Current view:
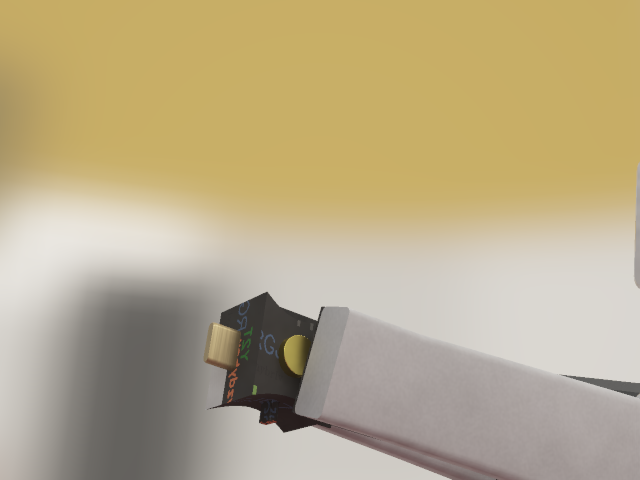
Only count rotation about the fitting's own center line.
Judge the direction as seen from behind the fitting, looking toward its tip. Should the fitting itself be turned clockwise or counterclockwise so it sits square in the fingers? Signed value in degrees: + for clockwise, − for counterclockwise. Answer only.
-16
